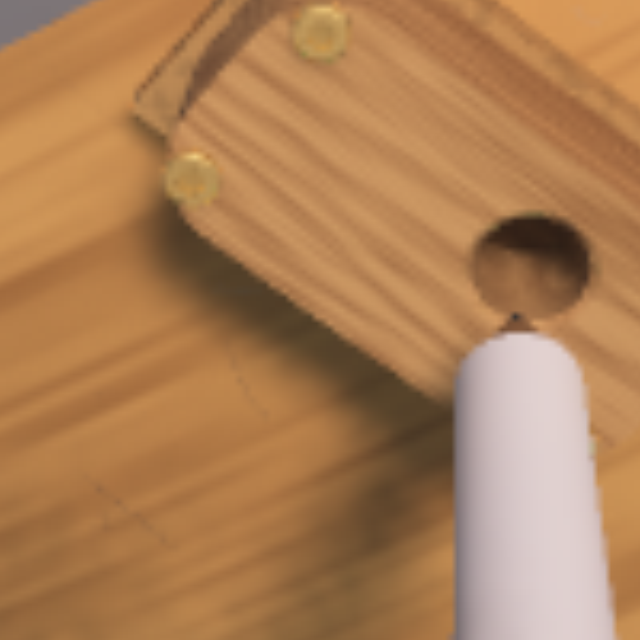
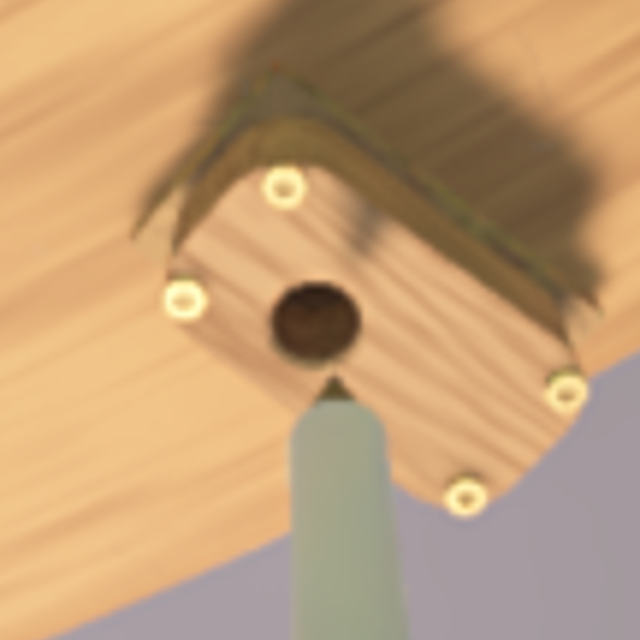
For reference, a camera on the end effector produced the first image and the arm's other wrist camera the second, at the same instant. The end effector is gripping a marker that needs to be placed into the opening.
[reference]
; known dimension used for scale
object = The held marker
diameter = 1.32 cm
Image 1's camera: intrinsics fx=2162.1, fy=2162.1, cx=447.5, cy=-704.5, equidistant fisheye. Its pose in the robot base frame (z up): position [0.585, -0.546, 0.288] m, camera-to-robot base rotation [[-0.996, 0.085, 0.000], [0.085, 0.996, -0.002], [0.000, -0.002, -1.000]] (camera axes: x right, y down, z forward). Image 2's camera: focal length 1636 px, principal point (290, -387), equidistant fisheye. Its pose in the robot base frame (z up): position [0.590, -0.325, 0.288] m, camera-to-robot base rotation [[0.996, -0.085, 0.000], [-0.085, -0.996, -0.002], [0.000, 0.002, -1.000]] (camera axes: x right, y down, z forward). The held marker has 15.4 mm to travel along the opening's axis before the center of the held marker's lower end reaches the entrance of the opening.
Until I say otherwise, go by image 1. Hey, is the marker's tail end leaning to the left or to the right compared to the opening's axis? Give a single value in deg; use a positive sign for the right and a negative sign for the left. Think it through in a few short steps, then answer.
Leading end at (515, 318)
50 mm back along its center line: (528, 543)
If it were straight, that would be at (531, 561)
The difference has a component of 1.2 px to the left
At about 11.35 px/mm, that's 1.2 / 11.35 = 0.1 mm
Its tail end leans asin(0.1 / 50) = 0° that way
Final answer: 0
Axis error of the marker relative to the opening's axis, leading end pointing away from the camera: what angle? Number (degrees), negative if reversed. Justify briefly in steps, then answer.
Leading end at (515, 318)
50 mm back along its center line: (528, 543)
If it were straight, that would be at (531, 561)
The difference has a component of 18.1 px nearer to the camera
At about 8.96 px/mm, that's 18.1 / 8.96 = 2.0 mm
Its tail end leans asin(2.0 / 50) = 2° that way, so its leading end points further from the camera
Final answer: +2
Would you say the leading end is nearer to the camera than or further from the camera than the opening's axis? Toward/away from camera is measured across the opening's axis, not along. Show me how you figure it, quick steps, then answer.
Image 1: leading end at (515, 318), opening at (531, 273)
Image 2: leading end at (333, 377), opening at (316, 324)
Let g be the gap along the axis, d the offset away from image 1's camera, and s the offset to the right in image 1
s ≈ -2.2 mm
In image 1 it looks 5.0 mm out along the axis: 0.44 g + 0.9 d + 0.01 s = 5.0
In image 2 it looks 8.0 mm out along the axis: 0.42 g - 0.91 d + 0.03 s = 8.0
Solving: g = 15.2 mm, d = -1.8 mm
Final answer: Nearer
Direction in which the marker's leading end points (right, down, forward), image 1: [0.01, 0.04, 1.00]
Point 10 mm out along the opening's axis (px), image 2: (317, 352)
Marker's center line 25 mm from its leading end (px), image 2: (339, 467)
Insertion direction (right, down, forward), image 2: [0.00, 0.00, 1.00]
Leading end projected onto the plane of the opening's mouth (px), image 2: (331, 333)
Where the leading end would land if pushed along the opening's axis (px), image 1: (511, 260)
